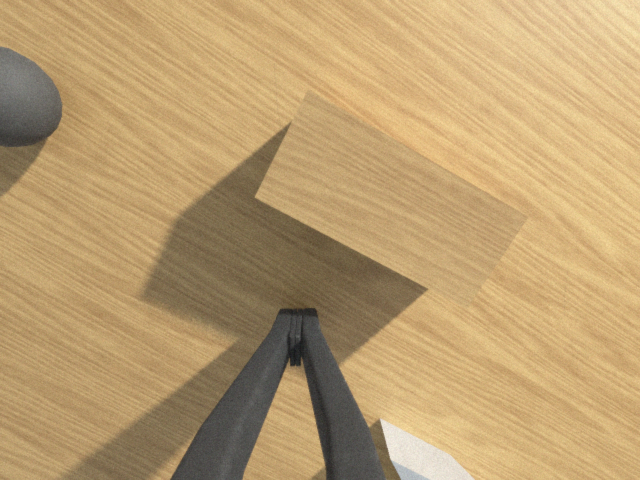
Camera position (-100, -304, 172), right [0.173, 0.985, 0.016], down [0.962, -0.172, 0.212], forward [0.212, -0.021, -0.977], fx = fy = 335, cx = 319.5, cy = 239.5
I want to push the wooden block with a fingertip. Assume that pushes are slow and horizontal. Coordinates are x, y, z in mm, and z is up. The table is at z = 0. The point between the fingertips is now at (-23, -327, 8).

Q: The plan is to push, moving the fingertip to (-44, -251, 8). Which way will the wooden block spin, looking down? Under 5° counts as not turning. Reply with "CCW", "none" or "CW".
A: CCW

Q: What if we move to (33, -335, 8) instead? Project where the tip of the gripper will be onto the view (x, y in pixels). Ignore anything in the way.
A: (301, 414)

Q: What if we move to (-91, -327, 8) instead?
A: (272, 193)

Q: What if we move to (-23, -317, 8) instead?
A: (315, 318)
